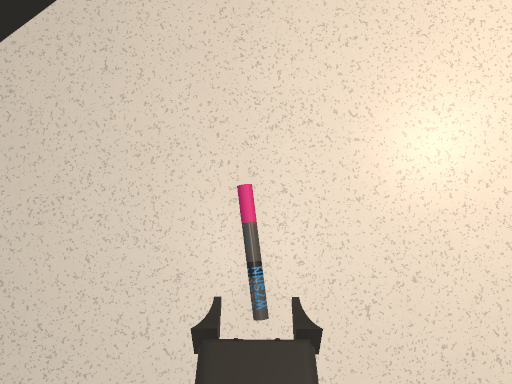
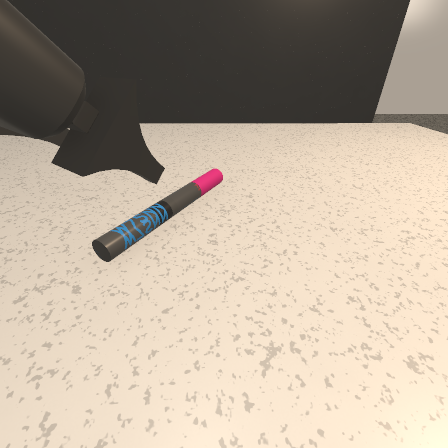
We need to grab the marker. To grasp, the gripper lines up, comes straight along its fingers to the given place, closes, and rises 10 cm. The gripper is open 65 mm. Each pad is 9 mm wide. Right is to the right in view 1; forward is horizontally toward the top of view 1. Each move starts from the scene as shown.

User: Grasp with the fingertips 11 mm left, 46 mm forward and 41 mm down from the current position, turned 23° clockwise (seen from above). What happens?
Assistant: It slips out of the fingers as they lift.

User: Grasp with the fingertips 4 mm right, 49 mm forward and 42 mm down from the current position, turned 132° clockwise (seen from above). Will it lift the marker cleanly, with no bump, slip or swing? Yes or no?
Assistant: No

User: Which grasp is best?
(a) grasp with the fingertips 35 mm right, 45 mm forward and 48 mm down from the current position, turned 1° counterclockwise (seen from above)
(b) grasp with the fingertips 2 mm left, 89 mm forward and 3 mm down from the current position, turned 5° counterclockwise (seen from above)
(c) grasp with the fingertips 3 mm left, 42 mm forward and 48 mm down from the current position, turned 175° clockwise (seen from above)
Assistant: (c)

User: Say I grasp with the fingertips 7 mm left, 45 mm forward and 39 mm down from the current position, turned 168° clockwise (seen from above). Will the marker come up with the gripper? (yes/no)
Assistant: no

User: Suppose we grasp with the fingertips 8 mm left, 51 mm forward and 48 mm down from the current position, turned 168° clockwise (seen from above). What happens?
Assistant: It's held firmly, and lifts cleanly.

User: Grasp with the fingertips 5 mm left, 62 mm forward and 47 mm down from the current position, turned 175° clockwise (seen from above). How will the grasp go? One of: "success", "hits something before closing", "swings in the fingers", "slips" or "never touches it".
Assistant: success

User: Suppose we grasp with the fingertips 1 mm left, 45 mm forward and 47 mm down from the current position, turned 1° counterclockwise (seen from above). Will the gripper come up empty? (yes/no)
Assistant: no

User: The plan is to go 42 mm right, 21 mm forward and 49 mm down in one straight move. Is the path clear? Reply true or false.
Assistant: false

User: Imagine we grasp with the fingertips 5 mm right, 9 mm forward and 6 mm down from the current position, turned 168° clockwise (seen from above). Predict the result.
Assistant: The fingers miss it, and close on air.

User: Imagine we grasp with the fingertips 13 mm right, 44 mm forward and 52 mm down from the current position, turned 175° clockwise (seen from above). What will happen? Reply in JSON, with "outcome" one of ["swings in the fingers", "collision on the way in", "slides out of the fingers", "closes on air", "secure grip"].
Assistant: {"outcome": "secure grip"}

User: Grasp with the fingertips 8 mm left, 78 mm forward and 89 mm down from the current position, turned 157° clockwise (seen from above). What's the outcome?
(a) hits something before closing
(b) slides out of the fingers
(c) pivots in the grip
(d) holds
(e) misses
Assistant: a
